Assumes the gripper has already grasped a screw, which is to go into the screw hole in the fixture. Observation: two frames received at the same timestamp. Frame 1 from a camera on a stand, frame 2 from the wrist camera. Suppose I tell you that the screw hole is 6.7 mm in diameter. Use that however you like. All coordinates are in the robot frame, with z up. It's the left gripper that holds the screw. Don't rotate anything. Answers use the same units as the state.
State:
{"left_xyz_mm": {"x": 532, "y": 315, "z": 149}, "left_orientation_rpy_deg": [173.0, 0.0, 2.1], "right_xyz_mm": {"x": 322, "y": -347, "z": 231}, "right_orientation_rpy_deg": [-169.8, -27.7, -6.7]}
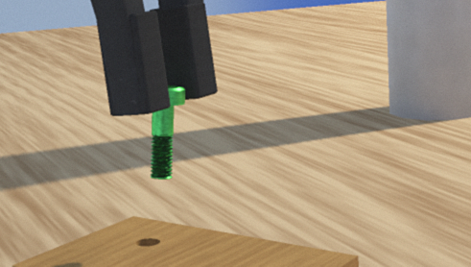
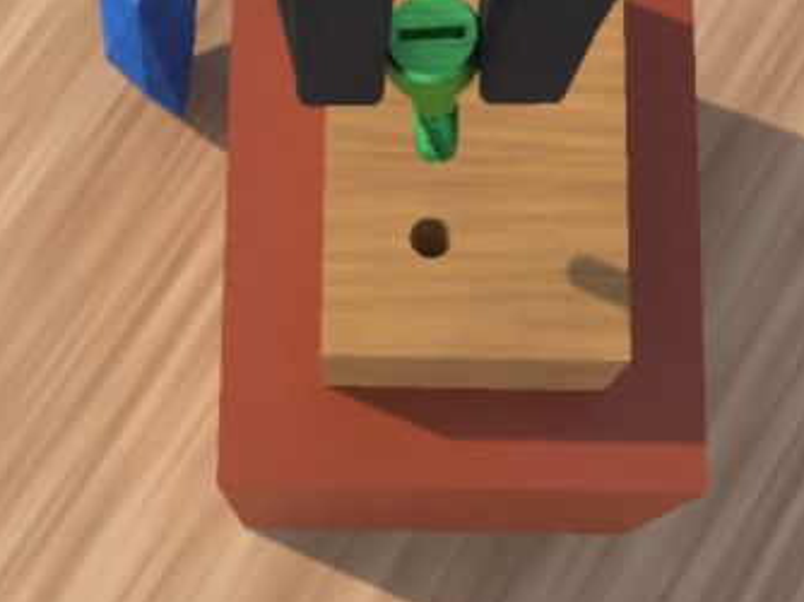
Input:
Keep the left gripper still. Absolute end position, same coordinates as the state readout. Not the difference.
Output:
{"x": 532, "y": 315, "z": 149}

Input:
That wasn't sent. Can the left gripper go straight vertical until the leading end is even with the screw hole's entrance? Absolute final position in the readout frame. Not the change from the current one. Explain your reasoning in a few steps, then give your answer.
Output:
Now at {"x": 532, "y": 315, "z": 149}
Move by {"x": 0, "y": 0, "z": -18}
x: 532 + 0 = 532
y: 315 + 0 = 315
z: 149 - 18 = 131
So: {"x": 532, "y": 315, "z": 131}
